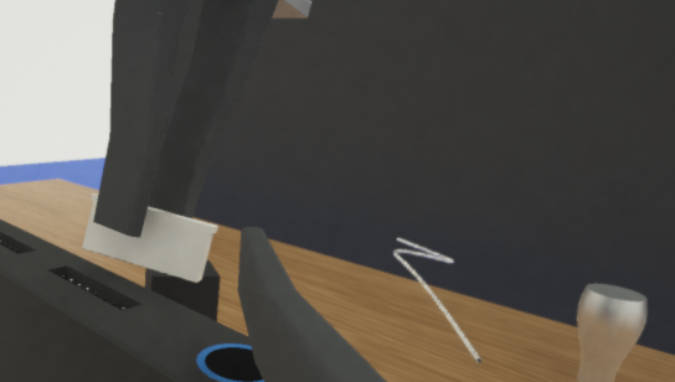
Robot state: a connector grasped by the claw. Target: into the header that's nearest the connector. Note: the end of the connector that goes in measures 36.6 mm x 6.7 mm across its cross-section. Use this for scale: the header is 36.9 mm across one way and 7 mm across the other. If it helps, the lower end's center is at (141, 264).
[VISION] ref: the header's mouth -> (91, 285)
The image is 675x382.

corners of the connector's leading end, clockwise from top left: (82, 248), (90, 246), (201, 280), (196, 283)
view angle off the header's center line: 68.9°
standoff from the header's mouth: 3.6 mm
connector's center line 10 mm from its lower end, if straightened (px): (142, 232)
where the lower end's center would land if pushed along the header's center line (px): (140, 275)
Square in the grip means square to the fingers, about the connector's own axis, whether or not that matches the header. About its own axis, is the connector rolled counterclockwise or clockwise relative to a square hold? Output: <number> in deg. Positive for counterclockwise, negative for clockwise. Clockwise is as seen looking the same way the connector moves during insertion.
27.4
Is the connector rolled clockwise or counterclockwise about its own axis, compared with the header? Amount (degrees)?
31.8° counterclockwise
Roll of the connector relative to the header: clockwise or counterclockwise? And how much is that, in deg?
31.8° counterclockwise
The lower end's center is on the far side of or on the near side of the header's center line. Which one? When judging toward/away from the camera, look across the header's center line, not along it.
far side
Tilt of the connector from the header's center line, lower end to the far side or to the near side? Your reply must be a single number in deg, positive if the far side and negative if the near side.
-7.5
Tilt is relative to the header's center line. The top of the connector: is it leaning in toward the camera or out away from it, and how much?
Out away from the camera, 7.5 degrees
